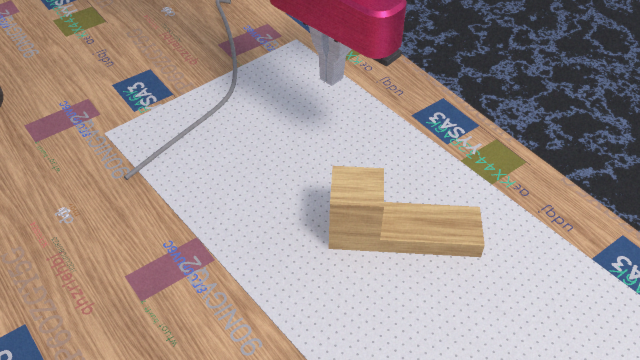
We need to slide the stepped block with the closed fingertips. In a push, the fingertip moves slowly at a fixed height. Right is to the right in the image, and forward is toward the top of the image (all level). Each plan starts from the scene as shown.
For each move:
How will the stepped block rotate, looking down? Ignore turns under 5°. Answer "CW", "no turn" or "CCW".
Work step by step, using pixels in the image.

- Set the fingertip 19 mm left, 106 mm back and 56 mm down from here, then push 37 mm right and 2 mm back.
Center of mass: (383, 216)
Path: (308, 210) to (353, 212)
The line of the push goes through the center of mass.
That leaves almost no lever to turn it.
Answer: no turn

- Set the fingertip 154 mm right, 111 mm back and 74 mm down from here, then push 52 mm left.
Center of mass: (383, 216)
Path: (509, 228) to (449, 228)
The line of the push goes through the center of mass.
That leaves almost no lever to turn it.
Answer: no turn

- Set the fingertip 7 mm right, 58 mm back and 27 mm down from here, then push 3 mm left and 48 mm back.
Center of mass: (383, 216)
Path: (340, 145) to (337, 187)
Looking along the push, its line passes 40 mm right of the center of mass.
Pushing on the right turns it counterclockwise.
Answer: CCW

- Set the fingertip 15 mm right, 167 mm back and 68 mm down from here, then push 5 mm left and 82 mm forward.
Center of mass: (383, 216)
Path: (350, 278) to (342, 200)
Looking along the push, its line passes 32 mm left of the center of mass.
Pushing on the left turns it clockwise.
Answer: CW

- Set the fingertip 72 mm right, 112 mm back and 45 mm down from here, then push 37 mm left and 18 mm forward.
Center of mass: (383, 216)
Path: (418, 207) to (373, 190)
Looking along the push, its line passes 12 mm right of the center of mass.
Pushing on the right turns it counterclockwise.
Answer: CCW
